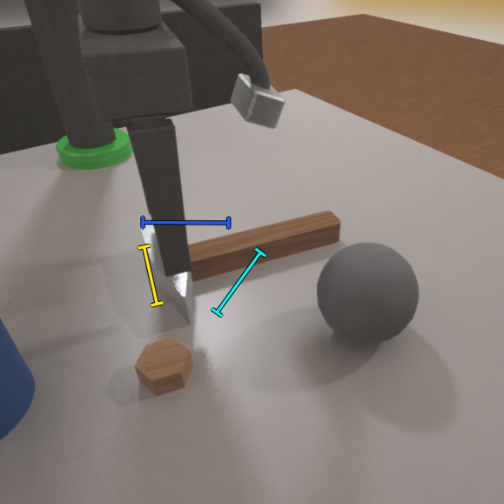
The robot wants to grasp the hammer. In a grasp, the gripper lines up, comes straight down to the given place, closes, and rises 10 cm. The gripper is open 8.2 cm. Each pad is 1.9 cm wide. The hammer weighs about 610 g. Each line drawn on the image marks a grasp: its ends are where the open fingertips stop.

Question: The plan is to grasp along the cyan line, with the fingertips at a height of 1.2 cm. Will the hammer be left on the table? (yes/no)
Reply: yes
